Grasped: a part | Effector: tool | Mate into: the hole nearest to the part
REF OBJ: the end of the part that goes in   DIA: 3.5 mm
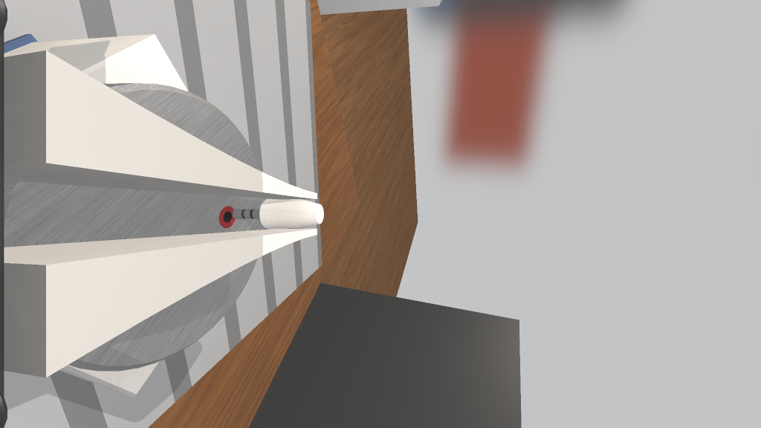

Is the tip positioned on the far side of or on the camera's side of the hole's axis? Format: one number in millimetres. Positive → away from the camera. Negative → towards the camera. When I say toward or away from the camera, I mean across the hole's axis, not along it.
-1

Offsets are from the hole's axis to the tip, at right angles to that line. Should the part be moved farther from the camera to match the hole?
Yes

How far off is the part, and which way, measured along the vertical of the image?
1 mm toward the top

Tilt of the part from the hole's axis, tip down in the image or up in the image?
down

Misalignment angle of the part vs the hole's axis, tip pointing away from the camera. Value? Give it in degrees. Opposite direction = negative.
-2

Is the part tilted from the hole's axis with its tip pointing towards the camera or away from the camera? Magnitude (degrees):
towards, 2°

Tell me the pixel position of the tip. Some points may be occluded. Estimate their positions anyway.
(234, 214)

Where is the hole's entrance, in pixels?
(227, 217)

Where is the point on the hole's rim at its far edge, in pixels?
(231, 217)

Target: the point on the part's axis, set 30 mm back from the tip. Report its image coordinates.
(309, 214)

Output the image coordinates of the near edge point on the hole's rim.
(223, 216)

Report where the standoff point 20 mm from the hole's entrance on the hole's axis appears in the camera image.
(273, 223)

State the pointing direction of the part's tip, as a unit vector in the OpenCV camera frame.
[-0.97, 0.00, 0.24]

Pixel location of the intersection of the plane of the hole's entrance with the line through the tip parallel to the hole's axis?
(225, 212)

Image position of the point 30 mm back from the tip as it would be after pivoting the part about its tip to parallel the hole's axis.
(306, 223)
